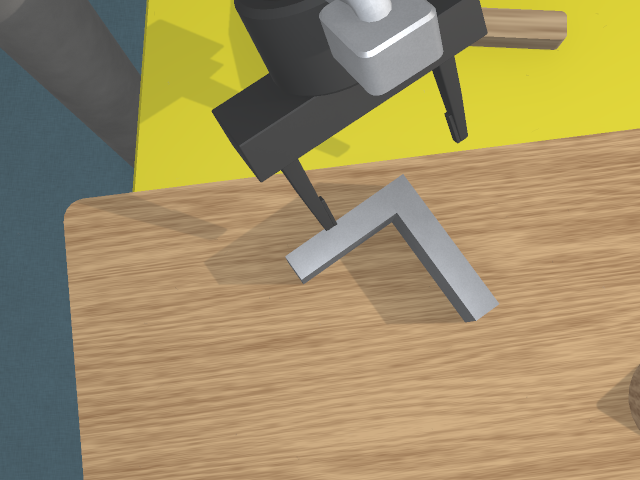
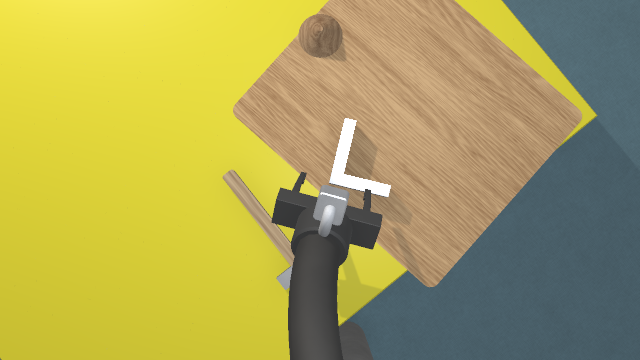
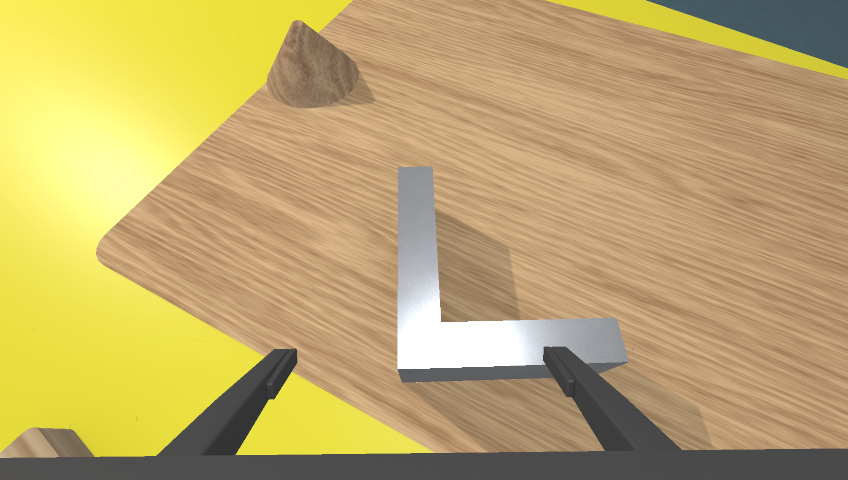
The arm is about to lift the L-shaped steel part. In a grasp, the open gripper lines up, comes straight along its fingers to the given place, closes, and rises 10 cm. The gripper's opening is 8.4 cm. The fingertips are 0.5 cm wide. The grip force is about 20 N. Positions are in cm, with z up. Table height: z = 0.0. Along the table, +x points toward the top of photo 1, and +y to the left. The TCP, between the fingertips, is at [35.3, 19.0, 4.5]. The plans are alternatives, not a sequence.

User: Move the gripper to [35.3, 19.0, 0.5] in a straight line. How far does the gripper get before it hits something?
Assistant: About 1.0 cm

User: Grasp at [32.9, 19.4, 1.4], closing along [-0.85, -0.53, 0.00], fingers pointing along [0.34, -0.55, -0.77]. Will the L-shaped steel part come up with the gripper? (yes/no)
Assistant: yes

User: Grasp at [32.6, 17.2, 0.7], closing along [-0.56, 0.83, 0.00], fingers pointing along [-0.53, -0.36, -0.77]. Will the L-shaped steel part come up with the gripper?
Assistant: No.
